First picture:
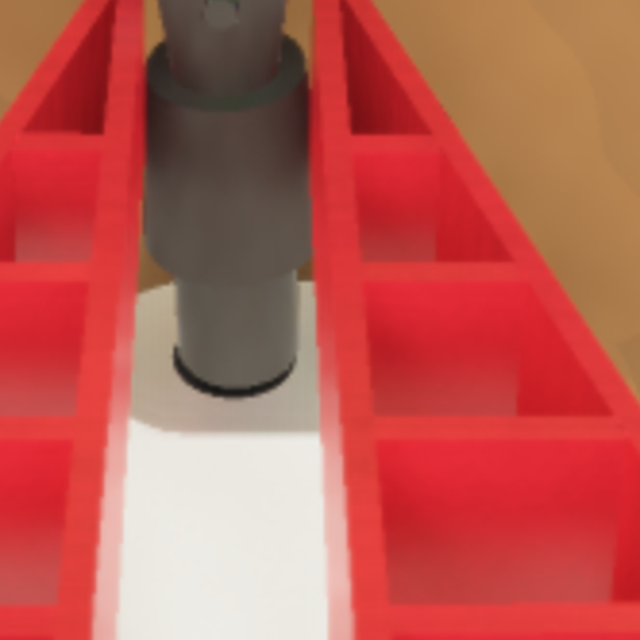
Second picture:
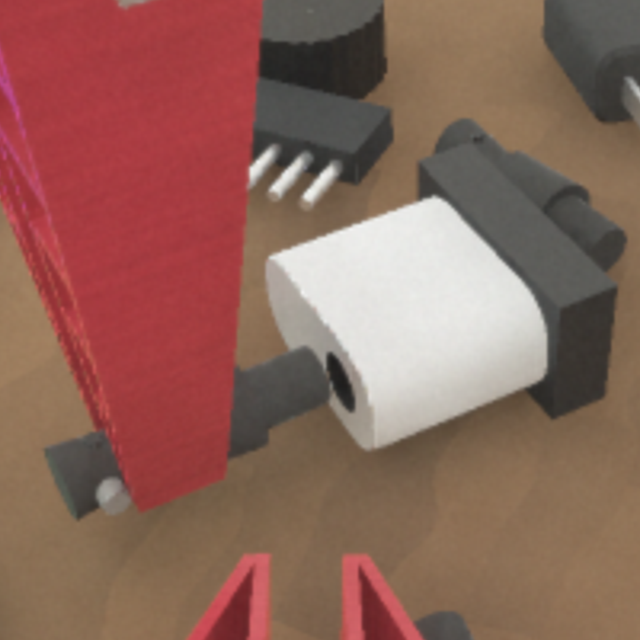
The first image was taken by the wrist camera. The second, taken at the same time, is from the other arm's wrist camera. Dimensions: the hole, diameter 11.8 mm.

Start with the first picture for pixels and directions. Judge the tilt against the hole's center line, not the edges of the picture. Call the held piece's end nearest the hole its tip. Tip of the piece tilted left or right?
Right
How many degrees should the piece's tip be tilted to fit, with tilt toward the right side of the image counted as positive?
-2.7°
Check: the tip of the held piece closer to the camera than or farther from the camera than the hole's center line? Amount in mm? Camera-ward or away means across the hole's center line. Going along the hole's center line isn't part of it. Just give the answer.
Closer, 4 mm
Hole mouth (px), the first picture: (234, 356)
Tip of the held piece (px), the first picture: (239, 348)
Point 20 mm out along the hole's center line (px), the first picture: (236, 184)
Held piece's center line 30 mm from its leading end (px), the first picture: (226, 79)
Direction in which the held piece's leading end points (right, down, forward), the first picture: [0.02, 0.89, 0.46]
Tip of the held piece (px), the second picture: (316, 374)
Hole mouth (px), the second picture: (340, 382)
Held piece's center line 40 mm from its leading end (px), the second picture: (107, 464)
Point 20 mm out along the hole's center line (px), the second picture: (239, 423)
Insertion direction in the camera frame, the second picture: [0.89, -0.37, 0.28]
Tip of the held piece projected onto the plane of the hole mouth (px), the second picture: (338, 365)
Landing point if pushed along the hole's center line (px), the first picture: (238, 384)
